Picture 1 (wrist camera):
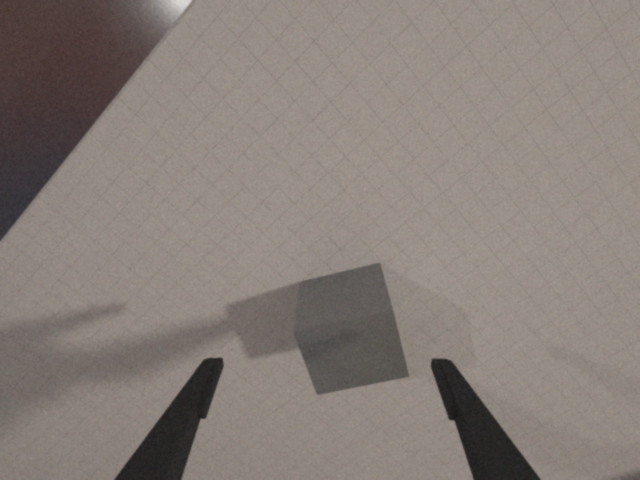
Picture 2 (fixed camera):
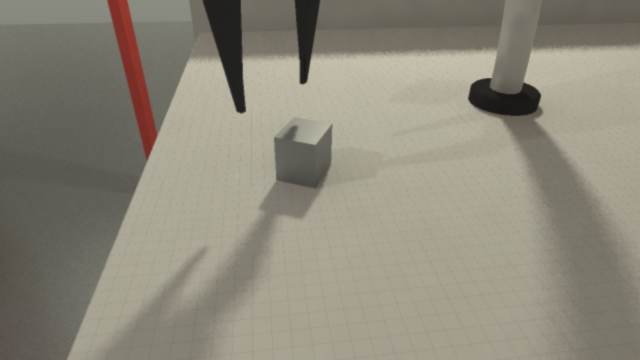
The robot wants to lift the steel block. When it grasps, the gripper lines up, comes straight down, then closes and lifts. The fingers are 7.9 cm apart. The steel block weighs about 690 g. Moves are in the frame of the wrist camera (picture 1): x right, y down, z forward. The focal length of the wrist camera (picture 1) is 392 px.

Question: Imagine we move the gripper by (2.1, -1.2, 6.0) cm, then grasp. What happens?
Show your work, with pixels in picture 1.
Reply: Open fingertips: (289, 303) and (437, 304)
Their height above the table: 1.8 cm
Way in: clear.
The fingers overlap it by 2.9 cm from their tips.
Width at the pads: 4.7 cm
Once gripped, the pads press on it about 10° from head-on.
Weight: about 690 g
Center of mass: (350, 325), 1.0 cm horizontally from the middle of where it's gripped
The pads can hold that.
Answer: It's held firmly, and lifts cleanly.

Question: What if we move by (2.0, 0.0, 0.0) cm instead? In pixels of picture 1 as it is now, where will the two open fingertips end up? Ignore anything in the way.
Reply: (275, 361) and (482, 362)

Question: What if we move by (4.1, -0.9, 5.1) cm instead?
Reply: (328, 312) and (483, 312)

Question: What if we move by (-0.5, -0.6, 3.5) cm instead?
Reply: (231, 326) and (399, 326)

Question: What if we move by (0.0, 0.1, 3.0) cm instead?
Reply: (238, 343) and (411, 343)

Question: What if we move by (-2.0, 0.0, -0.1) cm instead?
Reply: (169, 361) and (377, 362)

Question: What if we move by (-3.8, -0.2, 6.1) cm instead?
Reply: (180, 323) and (327, 323)

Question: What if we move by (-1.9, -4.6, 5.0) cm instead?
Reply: (210, 240) and (365, 240)

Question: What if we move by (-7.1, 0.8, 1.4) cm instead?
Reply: (63, 369) and (251, 370)
